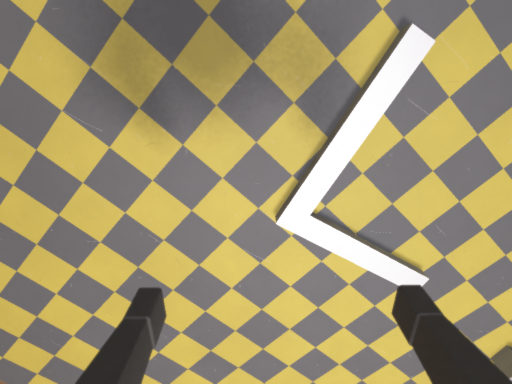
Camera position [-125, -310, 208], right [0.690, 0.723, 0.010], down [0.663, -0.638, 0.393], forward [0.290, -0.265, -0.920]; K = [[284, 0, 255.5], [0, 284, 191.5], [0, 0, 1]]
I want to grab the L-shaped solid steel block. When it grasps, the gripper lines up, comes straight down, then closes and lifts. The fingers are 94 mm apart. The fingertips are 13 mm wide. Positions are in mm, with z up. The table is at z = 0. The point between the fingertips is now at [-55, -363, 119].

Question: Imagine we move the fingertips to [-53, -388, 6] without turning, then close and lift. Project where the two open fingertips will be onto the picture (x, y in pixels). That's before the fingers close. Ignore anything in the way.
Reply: [186, 215] and [303, 213]

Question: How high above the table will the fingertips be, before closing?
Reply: 6 mm

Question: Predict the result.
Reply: A finger hits the L-shaped solid steel block on the way in.

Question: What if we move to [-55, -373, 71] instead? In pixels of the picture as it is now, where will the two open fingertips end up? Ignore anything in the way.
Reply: [176, 249] and [340, 248]

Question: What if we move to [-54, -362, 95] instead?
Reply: [179, 265] and [372, 263]

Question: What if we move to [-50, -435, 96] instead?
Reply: [99, 346] and [268, 344]

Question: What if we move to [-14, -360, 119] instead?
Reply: [239, 349] and [448, 346]

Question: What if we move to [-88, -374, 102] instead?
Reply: [98, 245] and [313, 242]

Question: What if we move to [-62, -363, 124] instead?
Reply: [146, 301] and [389, 298]

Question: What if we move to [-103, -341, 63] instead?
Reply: [148, 148] and [329, 147]
